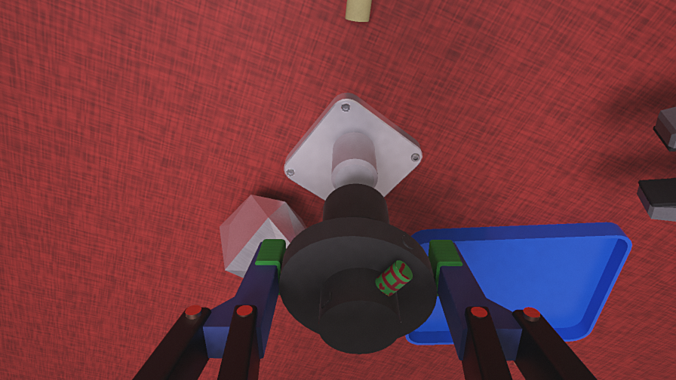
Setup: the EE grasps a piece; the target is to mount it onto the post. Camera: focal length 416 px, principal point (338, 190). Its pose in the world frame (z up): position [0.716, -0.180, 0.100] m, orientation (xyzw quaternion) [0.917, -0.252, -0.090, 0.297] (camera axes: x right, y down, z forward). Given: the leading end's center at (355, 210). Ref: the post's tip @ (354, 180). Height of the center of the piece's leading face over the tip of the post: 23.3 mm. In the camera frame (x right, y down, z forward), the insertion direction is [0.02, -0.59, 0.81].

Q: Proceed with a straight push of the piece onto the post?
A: No. Tilt the piece's back end 2° away from the viewer, pivoting on its leading end. Then guide it straight on.
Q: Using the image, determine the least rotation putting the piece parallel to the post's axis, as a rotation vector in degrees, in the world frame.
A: [2, -1, 0]
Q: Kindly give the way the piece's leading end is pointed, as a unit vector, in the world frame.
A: [-0.02, -0.03, -1.00]
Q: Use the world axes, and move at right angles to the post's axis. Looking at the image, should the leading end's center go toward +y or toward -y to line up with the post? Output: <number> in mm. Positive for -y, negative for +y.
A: 0
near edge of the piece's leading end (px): (354, 183)
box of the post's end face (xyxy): [335, 164, 374, 196]
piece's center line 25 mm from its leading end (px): (356, 246)
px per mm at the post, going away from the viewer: 1.6
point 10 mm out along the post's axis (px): (354, 192)
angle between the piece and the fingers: 10°
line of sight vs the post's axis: 35°
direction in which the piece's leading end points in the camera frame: [0.01, -0.56, 0.83]
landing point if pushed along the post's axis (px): (354, 180)
